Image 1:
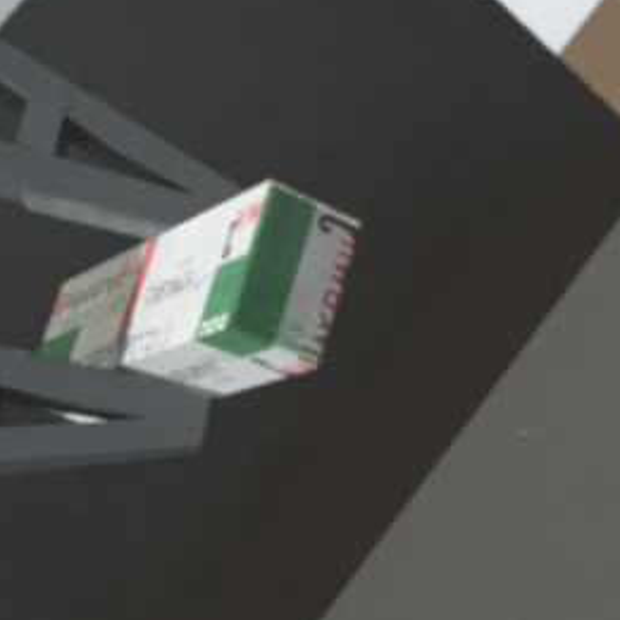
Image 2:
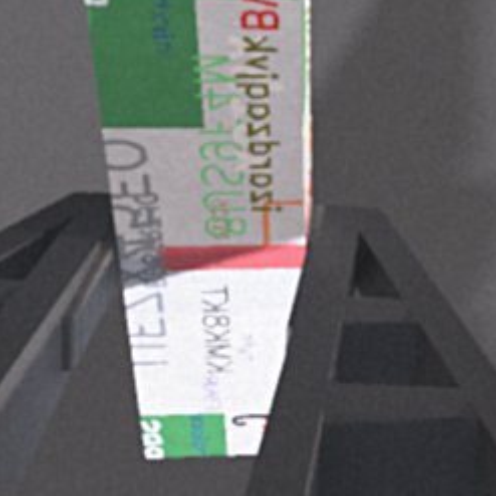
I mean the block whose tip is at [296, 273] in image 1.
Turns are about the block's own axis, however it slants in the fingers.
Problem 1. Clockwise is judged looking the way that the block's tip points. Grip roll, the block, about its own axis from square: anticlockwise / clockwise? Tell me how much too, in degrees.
4.7° anticlockwise
